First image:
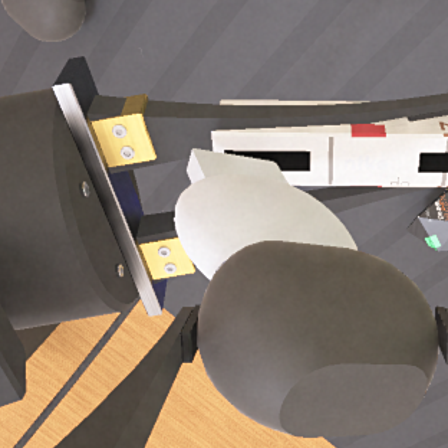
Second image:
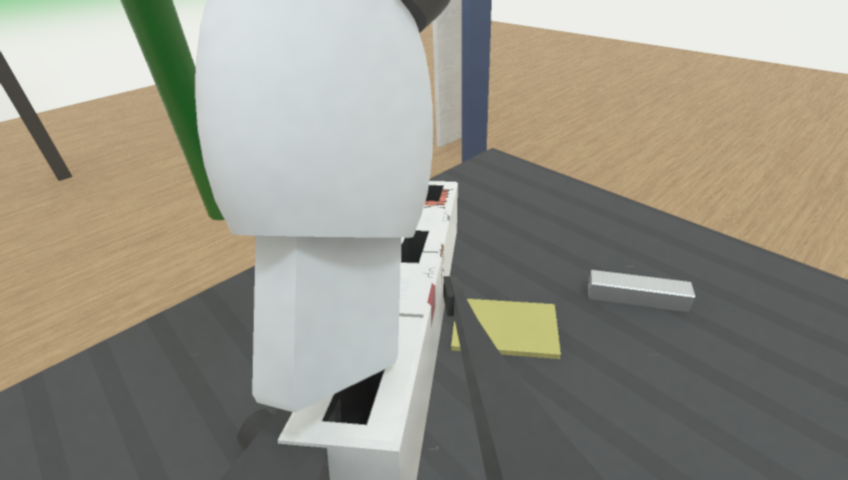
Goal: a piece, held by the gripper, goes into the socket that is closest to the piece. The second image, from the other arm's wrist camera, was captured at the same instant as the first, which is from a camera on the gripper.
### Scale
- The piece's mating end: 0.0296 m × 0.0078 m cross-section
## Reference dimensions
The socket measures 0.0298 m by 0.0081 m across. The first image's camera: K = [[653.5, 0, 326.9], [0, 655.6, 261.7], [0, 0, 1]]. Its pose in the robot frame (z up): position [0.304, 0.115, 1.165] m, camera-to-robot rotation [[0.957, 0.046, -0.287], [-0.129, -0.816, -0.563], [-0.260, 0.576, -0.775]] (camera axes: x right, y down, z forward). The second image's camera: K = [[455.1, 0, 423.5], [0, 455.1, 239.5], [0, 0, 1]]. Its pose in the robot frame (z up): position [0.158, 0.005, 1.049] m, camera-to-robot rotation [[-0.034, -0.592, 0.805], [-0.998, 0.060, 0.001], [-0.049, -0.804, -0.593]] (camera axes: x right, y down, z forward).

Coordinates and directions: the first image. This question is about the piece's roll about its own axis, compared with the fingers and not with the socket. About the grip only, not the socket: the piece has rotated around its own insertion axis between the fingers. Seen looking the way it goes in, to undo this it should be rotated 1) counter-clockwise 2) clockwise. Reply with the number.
1
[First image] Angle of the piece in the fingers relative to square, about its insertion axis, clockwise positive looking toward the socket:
+20°
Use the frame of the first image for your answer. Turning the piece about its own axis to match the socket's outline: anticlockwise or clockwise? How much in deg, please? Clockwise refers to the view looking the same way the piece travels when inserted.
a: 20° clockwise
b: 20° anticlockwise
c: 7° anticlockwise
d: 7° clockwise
b
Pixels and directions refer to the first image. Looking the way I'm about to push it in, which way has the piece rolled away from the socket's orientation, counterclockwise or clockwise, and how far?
Clockwise, 20°.
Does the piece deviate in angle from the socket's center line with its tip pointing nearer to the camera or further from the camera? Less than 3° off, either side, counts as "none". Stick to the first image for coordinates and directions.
Further
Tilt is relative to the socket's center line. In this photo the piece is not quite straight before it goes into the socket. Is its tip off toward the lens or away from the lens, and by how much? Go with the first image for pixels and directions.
Away from the lens, 5°
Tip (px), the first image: x=231, y=164
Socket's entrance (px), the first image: x=268, y=161
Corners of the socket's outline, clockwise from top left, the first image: x=224, y=150, x=311, y=150, x=311, y=171, x=225, y=170
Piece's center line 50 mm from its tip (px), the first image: x=274, y=246
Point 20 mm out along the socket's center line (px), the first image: x=263, y=191
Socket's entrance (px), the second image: x=365, y=369
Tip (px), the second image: x=335, y=380
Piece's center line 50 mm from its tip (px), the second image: x=342, y=89
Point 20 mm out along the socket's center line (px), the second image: x=359, y=280
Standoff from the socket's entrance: 6.4 mm
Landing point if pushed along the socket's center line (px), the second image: x=338, y=410
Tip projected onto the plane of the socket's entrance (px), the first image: x=233, y=155
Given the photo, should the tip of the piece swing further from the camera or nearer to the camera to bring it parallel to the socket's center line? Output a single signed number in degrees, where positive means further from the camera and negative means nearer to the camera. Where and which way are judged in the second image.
20
